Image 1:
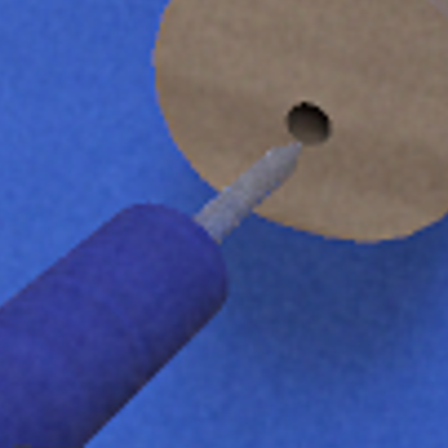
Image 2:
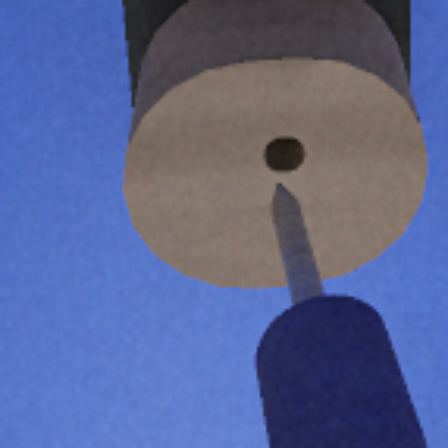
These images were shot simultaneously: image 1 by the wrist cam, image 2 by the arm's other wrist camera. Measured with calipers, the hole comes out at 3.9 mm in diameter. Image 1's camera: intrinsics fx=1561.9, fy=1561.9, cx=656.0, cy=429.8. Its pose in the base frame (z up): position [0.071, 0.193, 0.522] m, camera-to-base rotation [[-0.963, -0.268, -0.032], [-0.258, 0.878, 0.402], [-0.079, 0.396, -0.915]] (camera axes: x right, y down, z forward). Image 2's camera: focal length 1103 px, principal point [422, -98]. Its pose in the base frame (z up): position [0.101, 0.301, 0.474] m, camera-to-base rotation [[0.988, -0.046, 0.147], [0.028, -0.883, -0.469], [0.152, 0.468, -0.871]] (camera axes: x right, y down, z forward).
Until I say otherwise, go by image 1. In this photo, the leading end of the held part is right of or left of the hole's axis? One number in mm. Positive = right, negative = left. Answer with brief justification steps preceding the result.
Tip at [300, 144], hole at [308, 124]
Gap along the axis ≈ 4.5 mm
Pushed straight in, it lands at [316, 125]
Its miss has a component of 8.1 px right
Scale that way ≈ 11.45 px/mm
Offset = 8.1 / 11.45 = 0.7 mm
Answer: +0.7
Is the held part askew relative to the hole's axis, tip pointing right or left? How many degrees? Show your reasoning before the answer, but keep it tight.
Tip at [300, 144]
30 mm back along its center line: [113, 312]
If it were straight, that would be at [160, 311]
The difference has a component of 48.6 px left
At about 14.47 px/mm, that's 48.6 / 14.47 = 3.4 mm
Its rear end leans asin(3.4 / 30) = 7° that way, so its tip points right
Answer: right, 7°
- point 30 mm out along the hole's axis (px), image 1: [175, 280]
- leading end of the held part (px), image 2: [278, 184]
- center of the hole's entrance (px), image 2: [284, 154]
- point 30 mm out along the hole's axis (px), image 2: [300, 393]
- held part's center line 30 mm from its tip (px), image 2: [341, 425]
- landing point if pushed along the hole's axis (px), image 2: [277, 156]
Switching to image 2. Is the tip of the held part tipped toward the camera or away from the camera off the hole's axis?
away
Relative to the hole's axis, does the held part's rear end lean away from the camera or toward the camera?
toward
